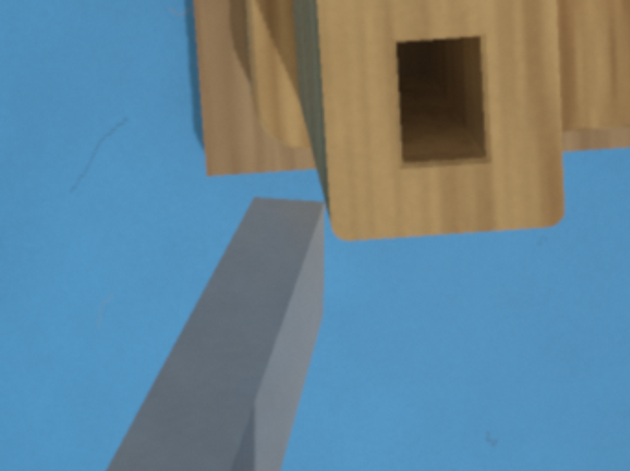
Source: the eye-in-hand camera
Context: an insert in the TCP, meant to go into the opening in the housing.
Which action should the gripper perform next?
Tilt the insert's rear end 9° right and 7° away from the camera, pivoting on its tip. Twist it 4° counterclockwise, as seen from its rear end. Move the insert 18 mm right and 7 mm towards the camera. Then slide it straight in.
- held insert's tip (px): (288,255)
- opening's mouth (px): (441,101)
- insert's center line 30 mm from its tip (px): (228,409)
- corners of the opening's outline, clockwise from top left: (396,42), (481,36), (487,159), (402,164)
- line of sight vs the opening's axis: 19°
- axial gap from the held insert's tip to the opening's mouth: 4 mm
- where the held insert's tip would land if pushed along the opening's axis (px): (285,235)
